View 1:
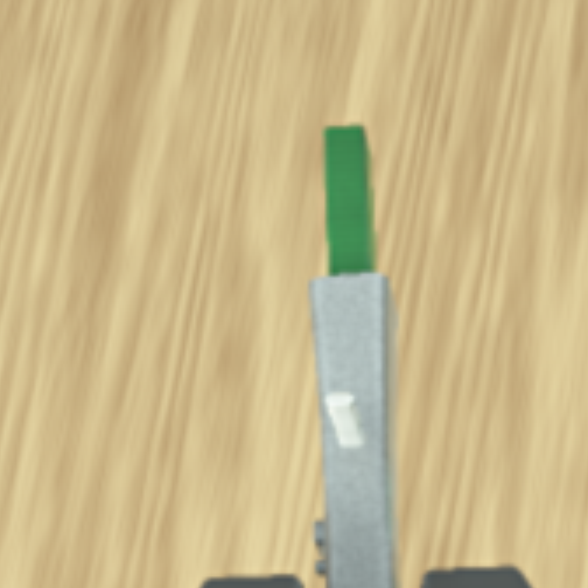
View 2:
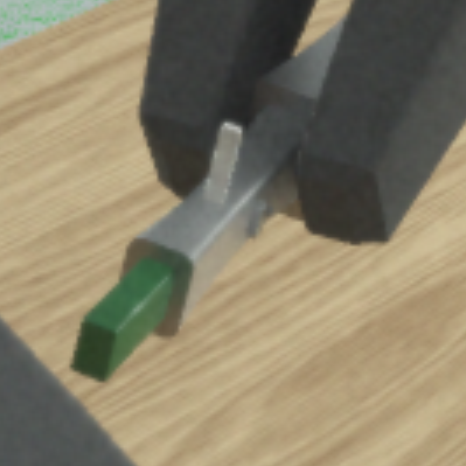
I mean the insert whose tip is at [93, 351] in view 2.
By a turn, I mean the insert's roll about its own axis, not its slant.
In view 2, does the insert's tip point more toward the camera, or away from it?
toward

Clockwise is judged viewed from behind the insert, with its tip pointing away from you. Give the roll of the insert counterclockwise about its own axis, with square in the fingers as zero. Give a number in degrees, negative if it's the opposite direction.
7

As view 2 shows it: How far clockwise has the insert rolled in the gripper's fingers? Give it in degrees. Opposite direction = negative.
7

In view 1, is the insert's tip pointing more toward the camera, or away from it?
away
